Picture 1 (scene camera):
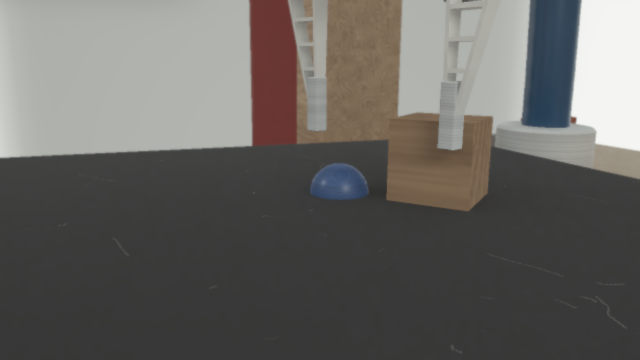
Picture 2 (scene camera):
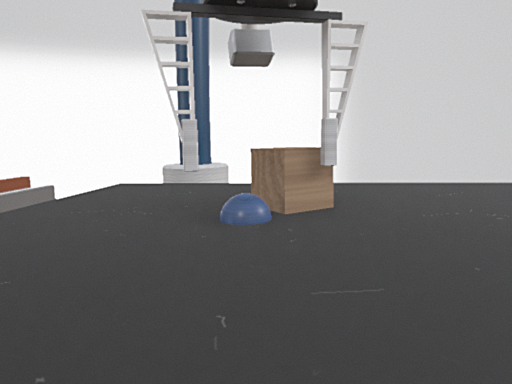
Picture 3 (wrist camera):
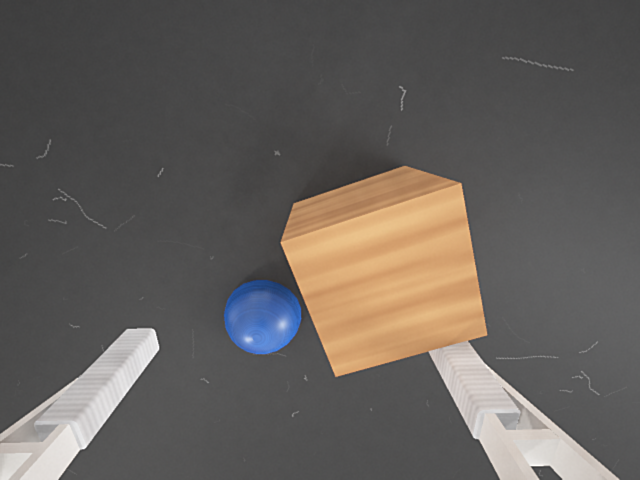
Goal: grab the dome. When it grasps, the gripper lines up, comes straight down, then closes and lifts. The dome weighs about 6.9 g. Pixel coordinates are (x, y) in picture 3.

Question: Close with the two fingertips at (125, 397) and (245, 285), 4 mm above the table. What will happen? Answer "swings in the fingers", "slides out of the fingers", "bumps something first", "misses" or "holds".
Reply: bumps something first
